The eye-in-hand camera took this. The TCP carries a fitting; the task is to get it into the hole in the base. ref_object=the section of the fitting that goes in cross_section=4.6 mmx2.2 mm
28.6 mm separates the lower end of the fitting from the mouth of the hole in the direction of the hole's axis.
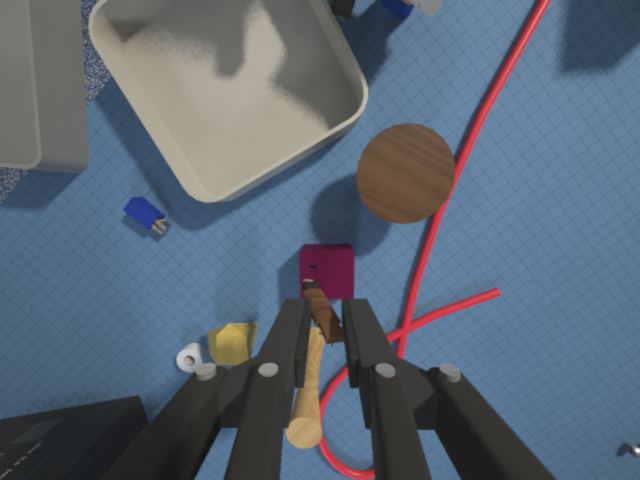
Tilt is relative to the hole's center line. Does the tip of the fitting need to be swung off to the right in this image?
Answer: Yes.
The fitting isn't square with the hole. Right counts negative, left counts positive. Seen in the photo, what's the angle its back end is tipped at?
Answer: -13.5°
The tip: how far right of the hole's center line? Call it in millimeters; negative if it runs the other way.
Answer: -2.8
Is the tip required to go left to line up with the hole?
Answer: No
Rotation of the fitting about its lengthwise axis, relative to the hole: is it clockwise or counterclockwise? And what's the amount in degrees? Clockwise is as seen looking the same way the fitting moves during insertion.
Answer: Can't tell exactly from this view: probably between 17.0 deg clockwise and 20.0 deg counterclockwise. I'd look again from closer, or from another side.
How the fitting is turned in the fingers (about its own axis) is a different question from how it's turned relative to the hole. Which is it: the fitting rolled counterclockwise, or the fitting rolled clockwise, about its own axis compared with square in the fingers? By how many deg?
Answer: Hard to tell from this view: probably between 25.0 deg clockwise and 12.0 deg counterclockwise. A closer look or another angle would help.
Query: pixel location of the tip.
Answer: (305, 280)
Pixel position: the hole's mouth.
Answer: (313, 267)
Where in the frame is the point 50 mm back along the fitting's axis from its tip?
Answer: (326, 319)
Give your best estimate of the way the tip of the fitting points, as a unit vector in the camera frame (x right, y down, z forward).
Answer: [-0.22, -0.18, 0.96]
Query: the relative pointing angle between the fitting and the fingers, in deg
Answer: 13.6 deg
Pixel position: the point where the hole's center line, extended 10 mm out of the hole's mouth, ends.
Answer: (312, 271)
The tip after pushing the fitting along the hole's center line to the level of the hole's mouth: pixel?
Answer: (308, 266)
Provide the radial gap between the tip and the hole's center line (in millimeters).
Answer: 2.9 mm
